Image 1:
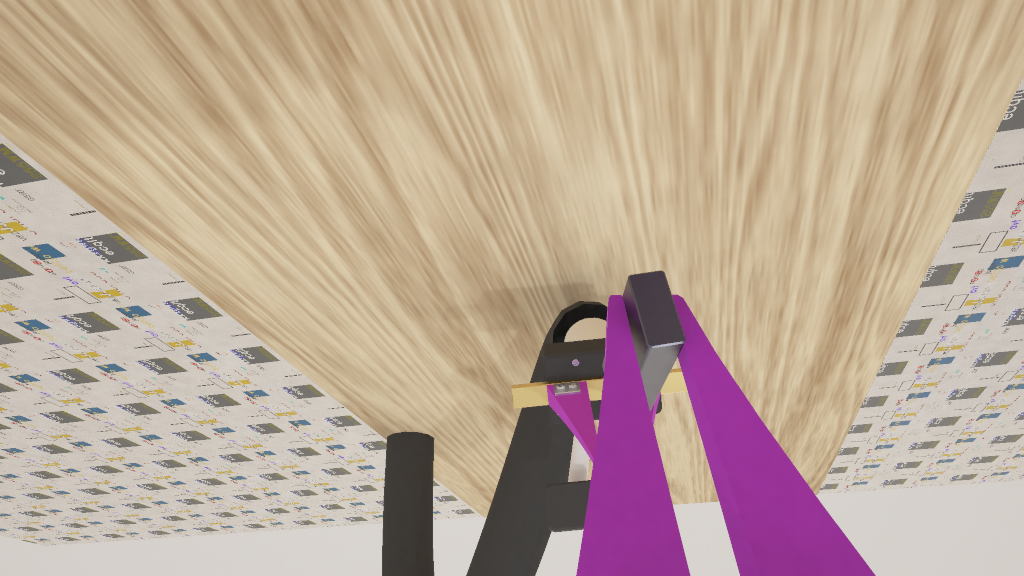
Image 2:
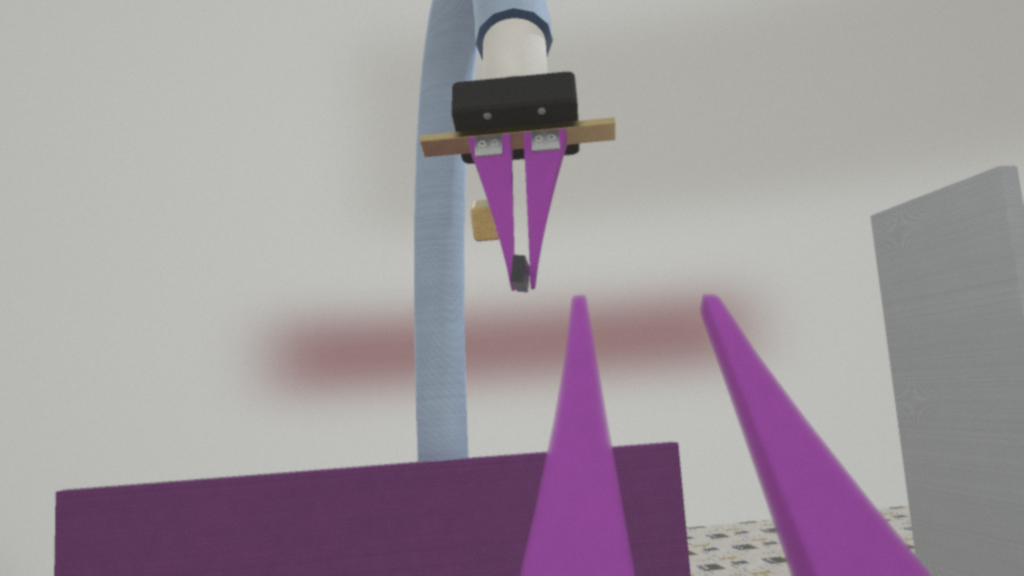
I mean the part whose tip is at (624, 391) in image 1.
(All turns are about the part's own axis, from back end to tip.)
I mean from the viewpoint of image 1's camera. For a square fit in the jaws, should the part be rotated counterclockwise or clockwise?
clockwise

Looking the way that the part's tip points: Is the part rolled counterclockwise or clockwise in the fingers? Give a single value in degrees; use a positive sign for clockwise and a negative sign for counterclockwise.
-9

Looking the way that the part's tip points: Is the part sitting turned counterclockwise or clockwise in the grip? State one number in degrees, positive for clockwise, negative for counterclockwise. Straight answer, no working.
-9

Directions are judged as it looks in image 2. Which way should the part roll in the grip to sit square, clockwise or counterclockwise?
counterclockwise
